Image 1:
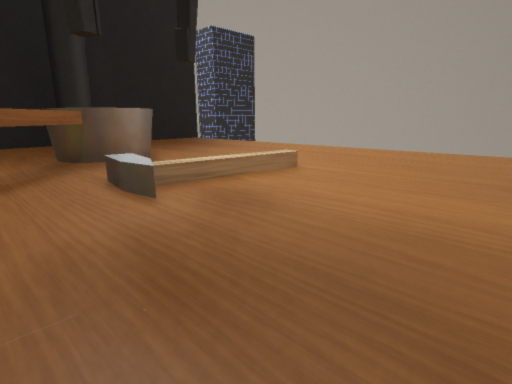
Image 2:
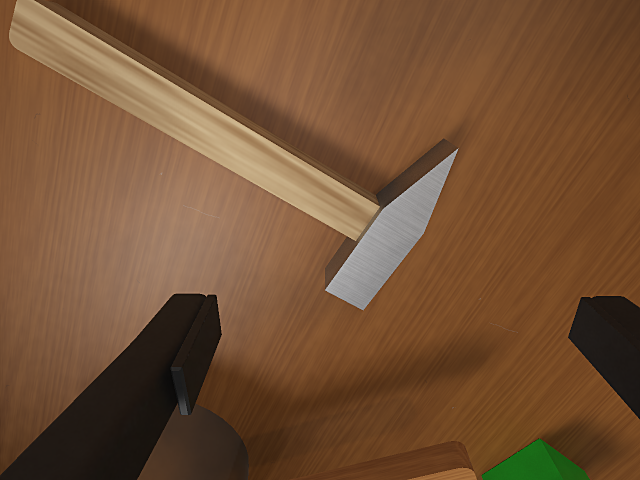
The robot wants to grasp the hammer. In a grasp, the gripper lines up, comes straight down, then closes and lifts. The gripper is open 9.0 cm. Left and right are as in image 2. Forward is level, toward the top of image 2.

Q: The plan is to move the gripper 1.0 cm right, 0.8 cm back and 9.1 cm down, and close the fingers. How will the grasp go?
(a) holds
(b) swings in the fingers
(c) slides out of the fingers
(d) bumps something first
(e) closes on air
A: a

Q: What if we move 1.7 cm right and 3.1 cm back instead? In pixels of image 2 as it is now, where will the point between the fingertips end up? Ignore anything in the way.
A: [447, 404]

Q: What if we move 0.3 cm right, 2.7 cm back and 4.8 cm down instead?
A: [377, 301]

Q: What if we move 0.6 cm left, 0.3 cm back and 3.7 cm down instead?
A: [358, 258]

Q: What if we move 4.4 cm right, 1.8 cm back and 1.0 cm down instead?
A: [534, 349]

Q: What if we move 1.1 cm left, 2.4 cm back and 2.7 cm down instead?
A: [344, 326]

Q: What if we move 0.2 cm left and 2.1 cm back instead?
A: [381, 377]

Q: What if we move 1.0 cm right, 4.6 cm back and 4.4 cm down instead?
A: [394, 344]

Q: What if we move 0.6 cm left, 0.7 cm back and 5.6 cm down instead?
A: [356, 245]
